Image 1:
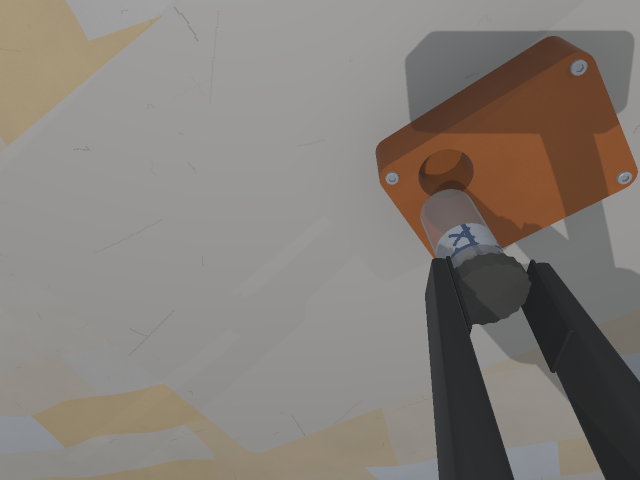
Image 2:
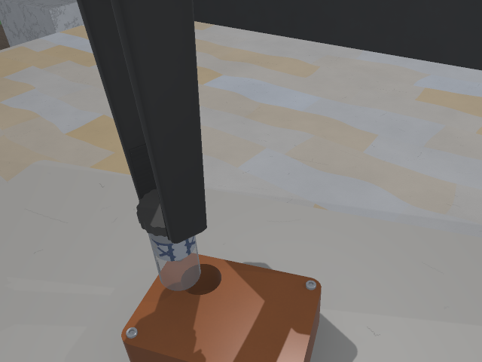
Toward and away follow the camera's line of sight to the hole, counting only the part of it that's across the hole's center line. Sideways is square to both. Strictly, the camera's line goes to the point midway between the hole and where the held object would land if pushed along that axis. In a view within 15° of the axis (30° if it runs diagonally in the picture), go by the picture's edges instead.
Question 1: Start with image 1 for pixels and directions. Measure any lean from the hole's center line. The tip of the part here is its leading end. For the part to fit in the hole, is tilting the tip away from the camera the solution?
Yes
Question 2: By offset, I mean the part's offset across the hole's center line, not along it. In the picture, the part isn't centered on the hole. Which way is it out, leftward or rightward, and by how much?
Leftward, 4.9 mm
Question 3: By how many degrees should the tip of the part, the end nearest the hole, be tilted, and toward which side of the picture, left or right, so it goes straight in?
4.5° to the right
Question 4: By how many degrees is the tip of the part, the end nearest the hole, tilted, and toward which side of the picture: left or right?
4.5° to the left
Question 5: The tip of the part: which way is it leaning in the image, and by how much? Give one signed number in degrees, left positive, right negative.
4.5°
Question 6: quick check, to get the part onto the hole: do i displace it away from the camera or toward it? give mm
toward the camera, 9.5 mm
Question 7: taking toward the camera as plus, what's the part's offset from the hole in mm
-9.5 mm
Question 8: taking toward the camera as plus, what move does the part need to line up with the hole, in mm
+9.5 mm
